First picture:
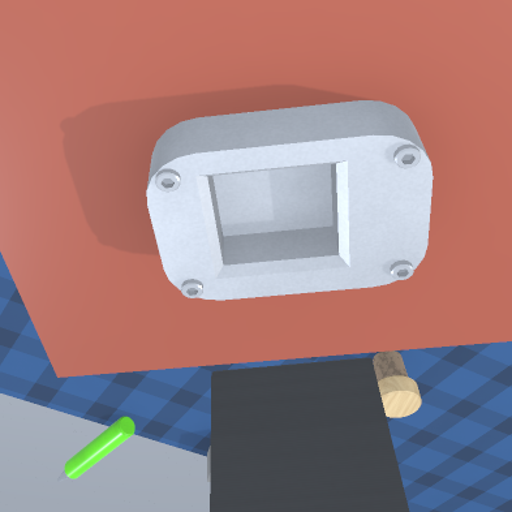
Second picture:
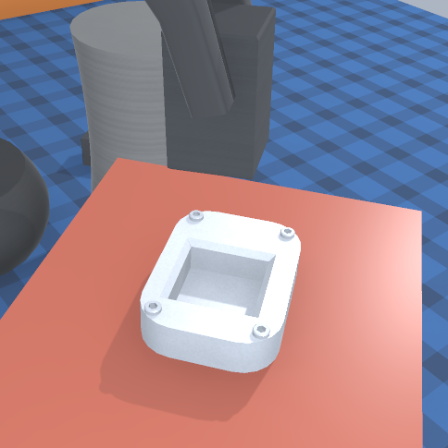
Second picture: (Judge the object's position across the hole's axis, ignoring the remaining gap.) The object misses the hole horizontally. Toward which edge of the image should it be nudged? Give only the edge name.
right
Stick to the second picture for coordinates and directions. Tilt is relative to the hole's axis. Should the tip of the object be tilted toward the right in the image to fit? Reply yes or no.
no
